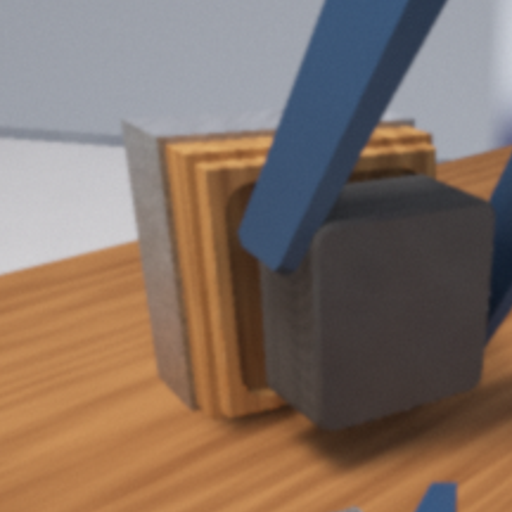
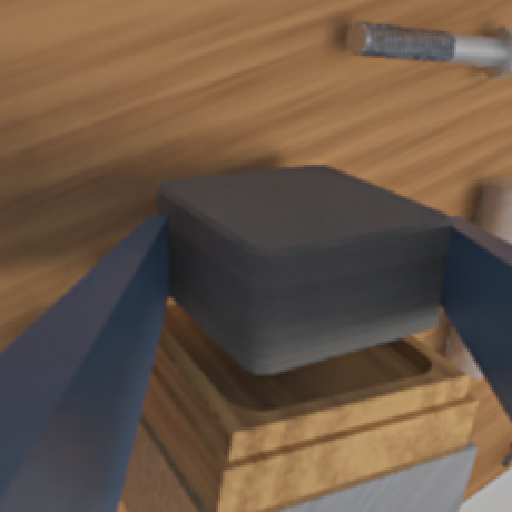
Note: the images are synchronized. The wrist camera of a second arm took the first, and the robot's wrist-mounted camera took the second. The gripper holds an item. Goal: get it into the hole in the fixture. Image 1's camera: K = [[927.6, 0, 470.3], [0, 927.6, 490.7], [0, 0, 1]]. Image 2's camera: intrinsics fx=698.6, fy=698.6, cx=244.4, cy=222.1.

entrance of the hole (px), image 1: (333, 283)
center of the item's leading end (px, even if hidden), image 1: (349, 283)
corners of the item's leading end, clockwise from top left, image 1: (258, 199), (430, 176), (422, 351), (269, 391)
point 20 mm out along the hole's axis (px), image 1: (376, 309)
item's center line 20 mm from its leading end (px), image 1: (401, 313)
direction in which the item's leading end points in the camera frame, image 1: [-0.62, -0.46, 0.63]
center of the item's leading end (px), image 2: (291, 304)
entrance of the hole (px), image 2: (283, 329)
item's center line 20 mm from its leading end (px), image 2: (297, 213)
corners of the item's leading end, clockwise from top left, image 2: (155, 282), (315, 253), (439, 327), (255, 378)
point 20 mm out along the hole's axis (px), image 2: (297, 243)
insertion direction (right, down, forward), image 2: [-0.13, 0.93, 0.34]
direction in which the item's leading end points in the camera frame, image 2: [-0.04, 0.94, 0.33]
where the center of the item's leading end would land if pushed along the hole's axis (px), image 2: (285, 333)
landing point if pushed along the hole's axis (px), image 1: (335, 275)
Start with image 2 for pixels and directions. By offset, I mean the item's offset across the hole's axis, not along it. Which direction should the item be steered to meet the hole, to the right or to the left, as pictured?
It should be steered to the left.
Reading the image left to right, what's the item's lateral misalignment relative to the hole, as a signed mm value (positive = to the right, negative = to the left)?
+0.8 mm
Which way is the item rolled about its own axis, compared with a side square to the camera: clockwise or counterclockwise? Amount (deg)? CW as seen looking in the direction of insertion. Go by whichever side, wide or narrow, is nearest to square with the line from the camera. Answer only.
counterclockwise, 35°
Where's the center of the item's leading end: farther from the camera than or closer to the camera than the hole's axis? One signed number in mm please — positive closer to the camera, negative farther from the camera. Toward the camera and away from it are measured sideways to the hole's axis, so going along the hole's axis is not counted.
1.8
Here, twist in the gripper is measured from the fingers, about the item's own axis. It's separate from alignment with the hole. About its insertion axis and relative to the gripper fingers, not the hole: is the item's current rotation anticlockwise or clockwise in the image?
anticlockwise
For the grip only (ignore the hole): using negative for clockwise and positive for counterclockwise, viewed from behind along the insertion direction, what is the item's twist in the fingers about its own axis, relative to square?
30°
